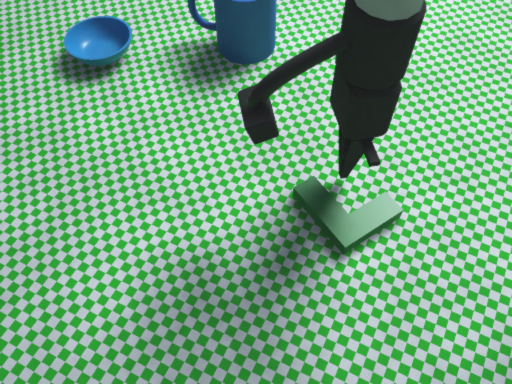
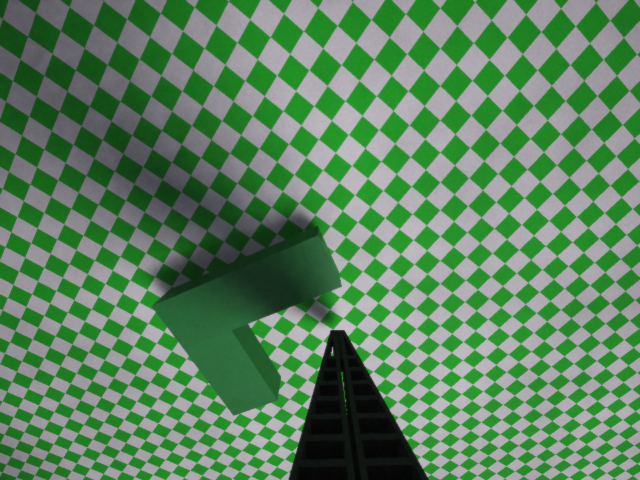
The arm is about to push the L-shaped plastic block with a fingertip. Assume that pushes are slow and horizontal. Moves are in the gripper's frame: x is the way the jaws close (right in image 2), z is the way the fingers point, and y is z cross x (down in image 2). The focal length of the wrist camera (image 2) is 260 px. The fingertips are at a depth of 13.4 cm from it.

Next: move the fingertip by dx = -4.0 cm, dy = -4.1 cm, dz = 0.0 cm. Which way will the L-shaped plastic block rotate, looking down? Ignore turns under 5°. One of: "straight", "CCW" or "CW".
CCW

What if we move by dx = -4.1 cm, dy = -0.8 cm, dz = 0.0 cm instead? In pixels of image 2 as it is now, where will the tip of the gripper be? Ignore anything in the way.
(256, 323)

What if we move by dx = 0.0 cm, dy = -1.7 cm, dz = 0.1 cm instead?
(337, 305)
